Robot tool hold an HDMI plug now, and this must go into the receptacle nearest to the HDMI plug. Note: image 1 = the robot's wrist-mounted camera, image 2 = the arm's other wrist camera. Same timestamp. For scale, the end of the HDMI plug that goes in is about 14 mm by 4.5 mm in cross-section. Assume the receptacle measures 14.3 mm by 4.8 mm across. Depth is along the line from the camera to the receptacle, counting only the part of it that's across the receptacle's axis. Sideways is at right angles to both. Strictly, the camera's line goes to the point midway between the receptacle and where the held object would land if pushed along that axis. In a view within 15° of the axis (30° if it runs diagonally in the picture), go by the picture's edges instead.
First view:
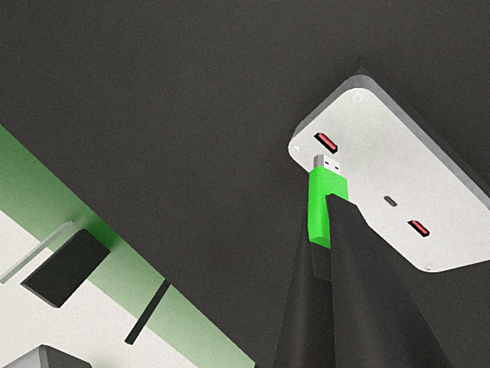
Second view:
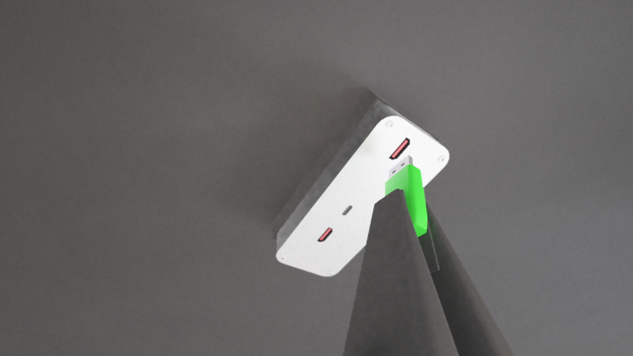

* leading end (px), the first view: (328, 160)
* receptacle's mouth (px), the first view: (326, 142)
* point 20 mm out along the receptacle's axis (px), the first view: (321, 164)
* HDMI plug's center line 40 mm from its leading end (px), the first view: (329, 239)
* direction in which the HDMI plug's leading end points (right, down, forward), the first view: [0.16, -0.83, 0.53]
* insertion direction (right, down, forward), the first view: [0.35, -0.60, 0.71]
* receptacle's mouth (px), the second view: (400, 149)
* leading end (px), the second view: (401, 164)
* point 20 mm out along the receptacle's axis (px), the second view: (416, 169)
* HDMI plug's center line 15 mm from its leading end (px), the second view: (402, 186)
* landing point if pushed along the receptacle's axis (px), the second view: (393, 154)
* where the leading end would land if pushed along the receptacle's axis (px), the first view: (330, 149)
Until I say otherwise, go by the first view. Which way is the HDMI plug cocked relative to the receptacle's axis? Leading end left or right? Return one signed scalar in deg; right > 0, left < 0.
-10.3
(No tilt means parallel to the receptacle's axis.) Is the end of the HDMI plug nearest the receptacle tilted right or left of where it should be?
left
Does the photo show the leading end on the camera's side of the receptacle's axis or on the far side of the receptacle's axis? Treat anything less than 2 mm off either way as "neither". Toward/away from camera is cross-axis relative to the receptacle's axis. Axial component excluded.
far side
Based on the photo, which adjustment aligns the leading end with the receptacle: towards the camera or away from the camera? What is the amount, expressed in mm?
towards, 3.2 mm
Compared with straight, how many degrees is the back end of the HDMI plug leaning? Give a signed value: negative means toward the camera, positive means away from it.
+17.4°
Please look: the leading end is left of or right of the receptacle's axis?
right
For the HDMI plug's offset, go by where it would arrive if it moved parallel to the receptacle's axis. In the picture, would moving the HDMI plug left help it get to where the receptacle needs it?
Yes
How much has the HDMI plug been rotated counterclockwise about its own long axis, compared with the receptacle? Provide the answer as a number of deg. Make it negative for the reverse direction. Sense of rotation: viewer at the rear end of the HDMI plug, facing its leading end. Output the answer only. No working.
2.5
